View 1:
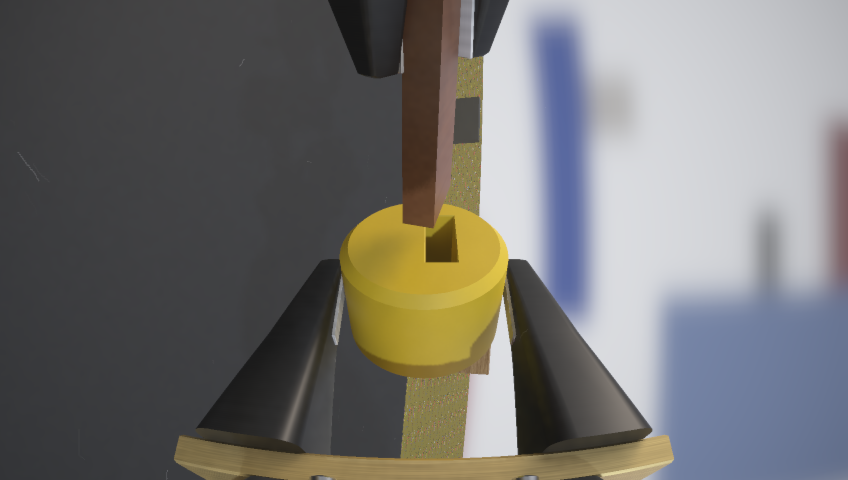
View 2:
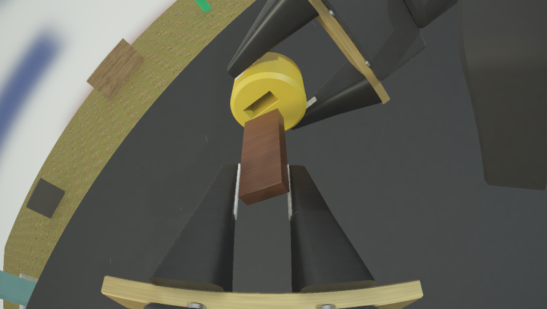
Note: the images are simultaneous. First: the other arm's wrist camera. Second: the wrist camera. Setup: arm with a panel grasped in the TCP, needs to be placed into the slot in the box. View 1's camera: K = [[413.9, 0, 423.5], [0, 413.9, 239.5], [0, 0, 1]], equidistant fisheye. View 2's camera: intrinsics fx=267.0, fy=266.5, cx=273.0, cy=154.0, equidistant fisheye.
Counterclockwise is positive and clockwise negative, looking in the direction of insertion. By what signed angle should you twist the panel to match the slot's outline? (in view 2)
+13.6°
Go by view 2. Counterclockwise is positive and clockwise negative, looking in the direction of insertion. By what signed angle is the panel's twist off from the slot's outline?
-13.6°
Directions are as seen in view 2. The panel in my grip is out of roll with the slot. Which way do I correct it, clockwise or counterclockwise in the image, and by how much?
Counterclockwise, by 13.6°.
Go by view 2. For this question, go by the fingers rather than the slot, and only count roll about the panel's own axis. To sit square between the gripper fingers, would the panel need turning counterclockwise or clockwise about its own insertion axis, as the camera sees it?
Clockwise
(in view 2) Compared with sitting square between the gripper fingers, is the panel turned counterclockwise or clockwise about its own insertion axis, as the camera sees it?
Counterclockwise
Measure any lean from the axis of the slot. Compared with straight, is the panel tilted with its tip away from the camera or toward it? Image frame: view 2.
It's tilted with its tip away from the camera.
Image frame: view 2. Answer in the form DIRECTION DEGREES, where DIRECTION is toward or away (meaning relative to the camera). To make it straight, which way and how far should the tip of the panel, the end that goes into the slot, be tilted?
toward 2.1
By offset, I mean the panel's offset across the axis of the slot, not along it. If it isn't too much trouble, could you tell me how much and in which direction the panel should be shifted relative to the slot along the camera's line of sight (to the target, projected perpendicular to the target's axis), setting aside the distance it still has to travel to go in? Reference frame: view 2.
2 mm toward the camera
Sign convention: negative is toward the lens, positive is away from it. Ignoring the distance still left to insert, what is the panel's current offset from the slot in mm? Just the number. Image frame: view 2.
2
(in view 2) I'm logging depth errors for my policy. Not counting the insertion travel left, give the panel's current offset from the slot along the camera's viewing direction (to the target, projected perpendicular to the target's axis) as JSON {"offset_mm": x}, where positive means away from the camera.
{"offset_mm": 2}
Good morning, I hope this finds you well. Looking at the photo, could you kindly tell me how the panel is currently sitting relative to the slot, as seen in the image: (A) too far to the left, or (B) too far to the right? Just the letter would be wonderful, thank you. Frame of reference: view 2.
B
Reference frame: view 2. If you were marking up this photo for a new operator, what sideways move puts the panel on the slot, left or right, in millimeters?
Left, 2 mm
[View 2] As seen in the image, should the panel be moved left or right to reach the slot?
Left
